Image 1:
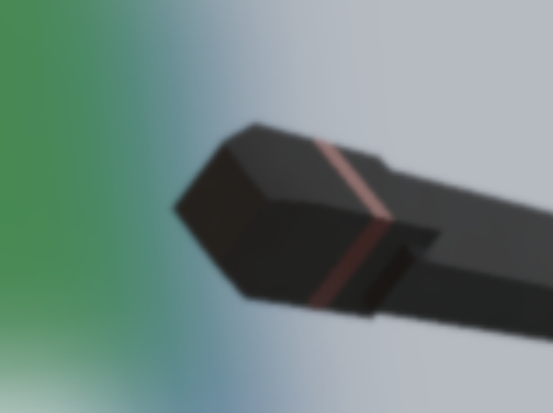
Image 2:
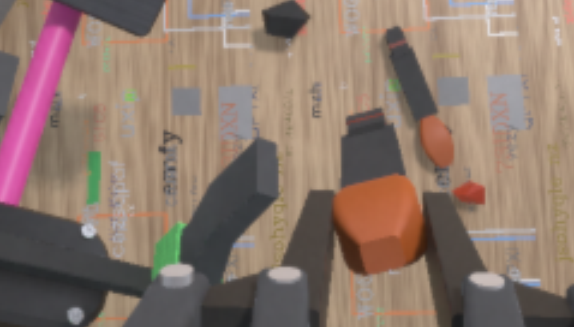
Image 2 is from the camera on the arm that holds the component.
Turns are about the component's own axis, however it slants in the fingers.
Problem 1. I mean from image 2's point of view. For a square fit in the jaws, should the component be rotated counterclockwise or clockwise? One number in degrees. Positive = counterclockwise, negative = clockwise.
-15
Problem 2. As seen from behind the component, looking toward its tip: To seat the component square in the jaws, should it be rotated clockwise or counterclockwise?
Clockwise
